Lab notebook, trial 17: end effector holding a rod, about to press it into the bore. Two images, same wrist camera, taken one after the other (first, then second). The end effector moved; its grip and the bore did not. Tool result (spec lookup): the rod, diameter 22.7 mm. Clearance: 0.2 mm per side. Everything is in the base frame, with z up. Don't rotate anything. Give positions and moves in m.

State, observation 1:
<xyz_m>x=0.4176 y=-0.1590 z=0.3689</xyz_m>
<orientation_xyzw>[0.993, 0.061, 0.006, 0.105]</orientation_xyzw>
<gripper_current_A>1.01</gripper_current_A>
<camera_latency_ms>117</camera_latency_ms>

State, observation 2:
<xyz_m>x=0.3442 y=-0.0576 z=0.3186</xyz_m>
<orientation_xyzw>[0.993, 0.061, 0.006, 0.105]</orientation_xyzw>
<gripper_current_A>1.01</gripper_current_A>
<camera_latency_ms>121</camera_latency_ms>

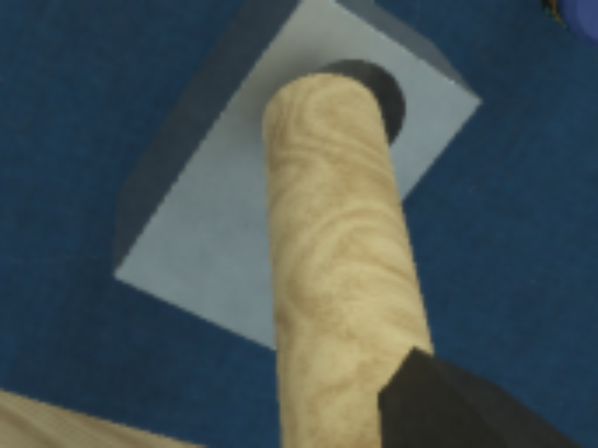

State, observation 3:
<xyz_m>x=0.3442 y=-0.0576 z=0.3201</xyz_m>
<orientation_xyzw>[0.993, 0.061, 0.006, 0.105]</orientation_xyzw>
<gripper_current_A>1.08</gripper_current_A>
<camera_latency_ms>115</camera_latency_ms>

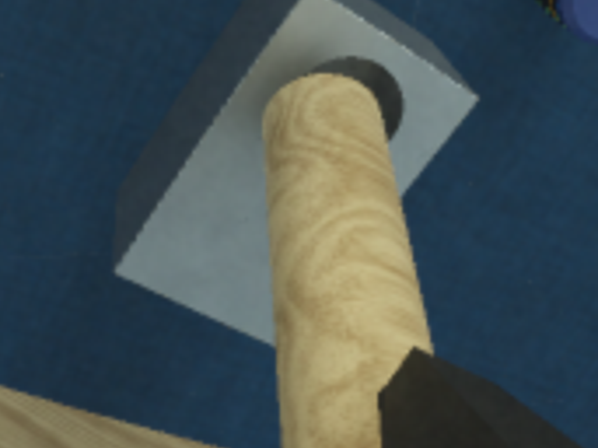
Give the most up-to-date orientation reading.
[0.993, 0.061, 0.006, 0.105]
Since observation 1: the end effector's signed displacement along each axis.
x=-0.0734 y=0.1014 z=-0.0488
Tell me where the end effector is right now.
x=0.3442 y=-0.0576 z=0.3201
